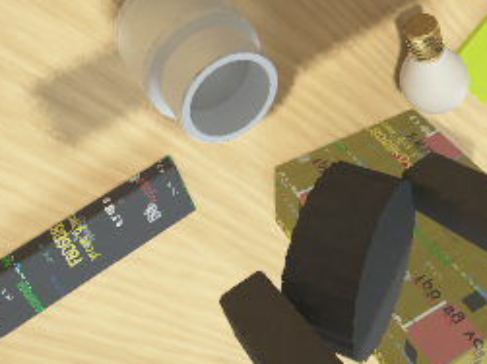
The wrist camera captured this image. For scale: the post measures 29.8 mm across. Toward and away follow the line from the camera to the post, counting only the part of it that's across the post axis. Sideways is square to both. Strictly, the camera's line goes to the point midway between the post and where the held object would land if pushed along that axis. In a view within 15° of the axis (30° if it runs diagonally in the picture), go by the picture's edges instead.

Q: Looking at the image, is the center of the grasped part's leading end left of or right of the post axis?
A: Left
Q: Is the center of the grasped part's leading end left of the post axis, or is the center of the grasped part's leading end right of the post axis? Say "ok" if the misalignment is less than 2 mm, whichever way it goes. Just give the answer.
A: Left
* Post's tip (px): (231, 98)
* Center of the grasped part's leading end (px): (319, 244)
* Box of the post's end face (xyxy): [182, 52, 276, 142]
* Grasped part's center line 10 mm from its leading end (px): (361, 259)
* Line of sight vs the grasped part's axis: 71.2°
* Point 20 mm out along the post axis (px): (265, 140)
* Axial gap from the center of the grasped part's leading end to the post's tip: 54.5 mm
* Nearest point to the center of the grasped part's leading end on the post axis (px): (340, 231)
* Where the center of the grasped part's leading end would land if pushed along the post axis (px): (213, 107)
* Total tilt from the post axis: 32.4°
